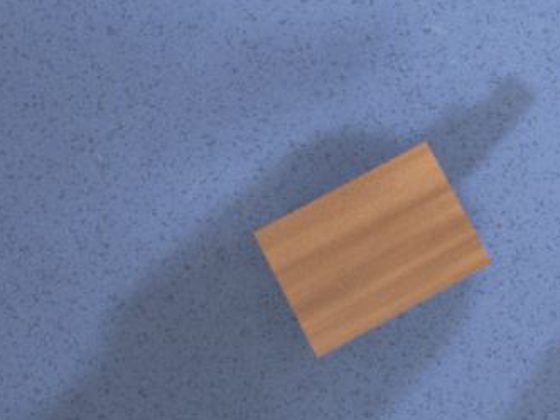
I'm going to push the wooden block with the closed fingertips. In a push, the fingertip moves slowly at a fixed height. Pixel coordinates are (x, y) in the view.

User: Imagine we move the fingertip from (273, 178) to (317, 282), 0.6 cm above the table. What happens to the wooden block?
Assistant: It slides, and turns counterclockwise by about 40° (seen from above).
